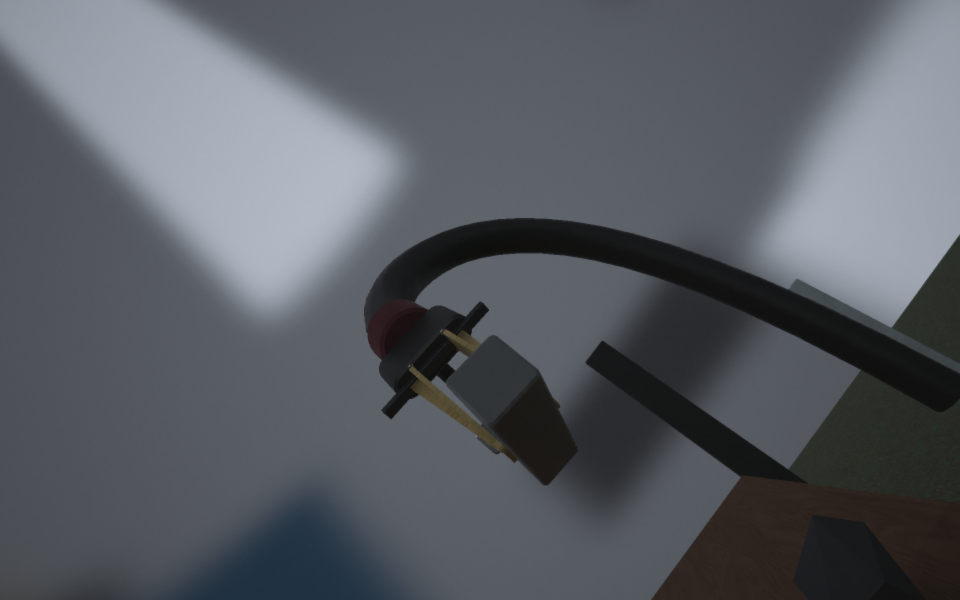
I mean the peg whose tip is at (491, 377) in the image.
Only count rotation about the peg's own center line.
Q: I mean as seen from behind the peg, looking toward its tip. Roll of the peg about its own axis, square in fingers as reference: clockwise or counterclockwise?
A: Counterclockwise

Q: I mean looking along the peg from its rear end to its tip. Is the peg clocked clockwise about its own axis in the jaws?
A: No

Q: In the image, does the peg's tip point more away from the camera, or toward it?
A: Toward
